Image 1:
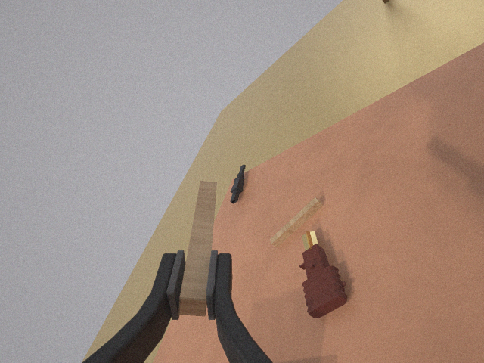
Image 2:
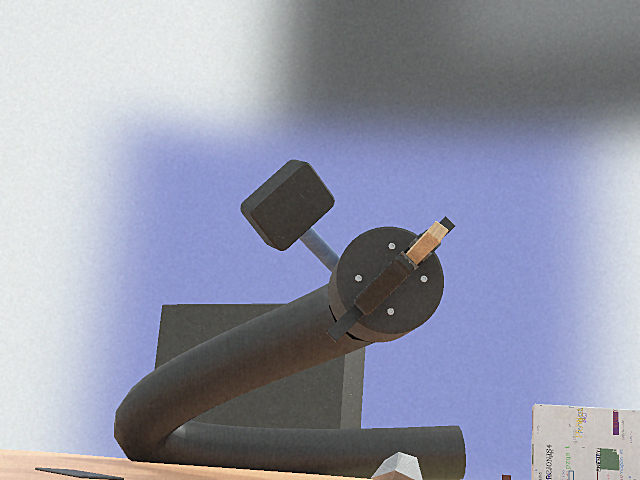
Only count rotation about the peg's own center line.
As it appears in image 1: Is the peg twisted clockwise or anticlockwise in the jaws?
Clockwise

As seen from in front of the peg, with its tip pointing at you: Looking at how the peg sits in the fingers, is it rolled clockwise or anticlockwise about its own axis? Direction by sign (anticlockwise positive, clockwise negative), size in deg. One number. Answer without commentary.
9

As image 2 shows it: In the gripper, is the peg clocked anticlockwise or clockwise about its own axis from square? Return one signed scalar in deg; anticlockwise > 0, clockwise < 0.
9
